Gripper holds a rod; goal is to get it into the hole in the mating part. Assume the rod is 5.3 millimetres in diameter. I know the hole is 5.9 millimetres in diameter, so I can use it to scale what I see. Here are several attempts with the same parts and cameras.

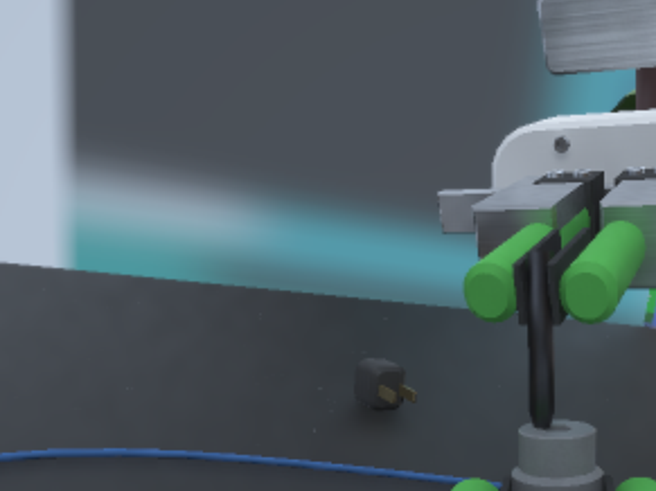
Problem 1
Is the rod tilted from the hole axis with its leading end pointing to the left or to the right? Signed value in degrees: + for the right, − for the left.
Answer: 0

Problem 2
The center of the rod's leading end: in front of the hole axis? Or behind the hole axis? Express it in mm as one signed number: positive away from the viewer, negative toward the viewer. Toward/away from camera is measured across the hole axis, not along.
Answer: 1

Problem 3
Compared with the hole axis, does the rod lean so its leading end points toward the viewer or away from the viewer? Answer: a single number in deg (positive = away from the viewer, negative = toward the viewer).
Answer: 0
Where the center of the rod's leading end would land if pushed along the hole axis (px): (542, 427)

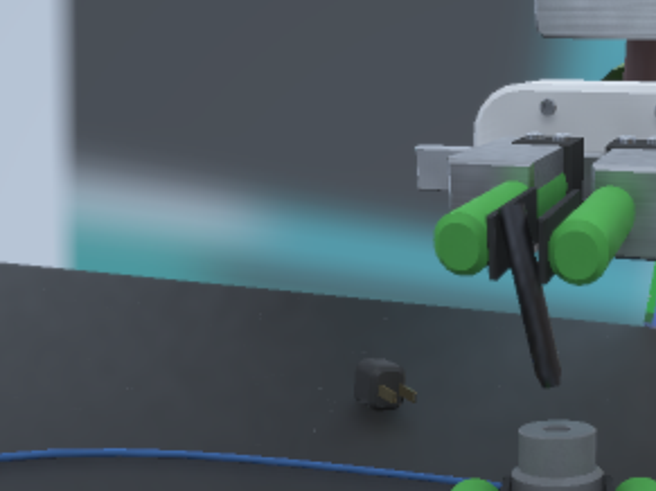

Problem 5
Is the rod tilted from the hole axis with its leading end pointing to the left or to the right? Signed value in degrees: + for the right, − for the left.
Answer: 12

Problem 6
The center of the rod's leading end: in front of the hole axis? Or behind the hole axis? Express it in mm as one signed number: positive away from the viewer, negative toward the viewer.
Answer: -3

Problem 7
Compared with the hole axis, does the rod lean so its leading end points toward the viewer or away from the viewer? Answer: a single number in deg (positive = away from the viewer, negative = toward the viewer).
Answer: -3
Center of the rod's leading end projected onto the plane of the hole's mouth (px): (552, 431)
